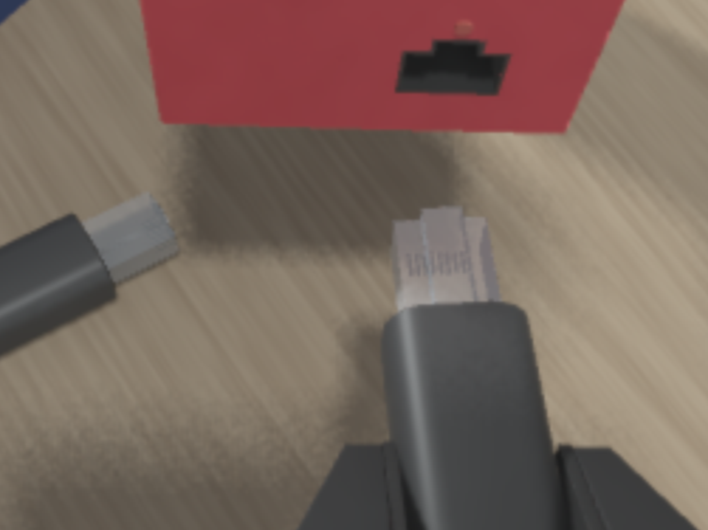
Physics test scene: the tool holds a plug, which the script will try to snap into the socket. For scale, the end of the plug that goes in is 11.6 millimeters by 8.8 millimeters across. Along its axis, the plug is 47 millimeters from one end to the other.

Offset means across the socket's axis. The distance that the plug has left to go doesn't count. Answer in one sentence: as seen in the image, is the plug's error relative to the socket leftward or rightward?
Its error is leftward.
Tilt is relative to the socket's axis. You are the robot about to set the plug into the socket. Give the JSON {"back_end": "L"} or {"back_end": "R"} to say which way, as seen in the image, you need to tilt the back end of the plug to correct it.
{"back_end": "L"}
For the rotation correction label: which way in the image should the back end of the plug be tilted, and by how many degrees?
Left, 5°
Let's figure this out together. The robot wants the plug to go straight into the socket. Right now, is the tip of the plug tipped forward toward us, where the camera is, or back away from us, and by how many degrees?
Back away from us, 8 degrees.
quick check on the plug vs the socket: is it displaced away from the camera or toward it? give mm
away from the camera, 13.4 mm
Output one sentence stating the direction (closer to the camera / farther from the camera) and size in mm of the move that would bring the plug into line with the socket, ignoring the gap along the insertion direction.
Move it 13.4 mm closer to the camera.
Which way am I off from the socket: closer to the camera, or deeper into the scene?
Deeper into the scene.
